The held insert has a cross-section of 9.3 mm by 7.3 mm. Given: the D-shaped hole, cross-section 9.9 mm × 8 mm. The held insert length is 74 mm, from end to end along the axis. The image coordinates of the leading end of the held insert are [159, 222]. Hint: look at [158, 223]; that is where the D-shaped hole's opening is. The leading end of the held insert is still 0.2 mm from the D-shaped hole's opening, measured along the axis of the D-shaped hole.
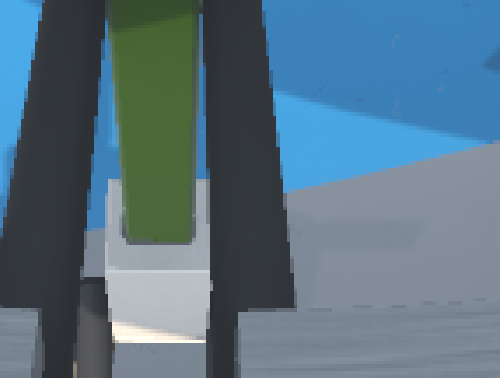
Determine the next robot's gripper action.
It's lined up and straight, so guide it straight in.

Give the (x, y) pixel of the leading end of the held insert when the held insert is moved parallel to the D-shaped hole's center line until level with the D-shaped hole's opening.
[159, 223]

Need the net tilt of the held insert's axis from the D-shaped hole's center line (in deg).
0
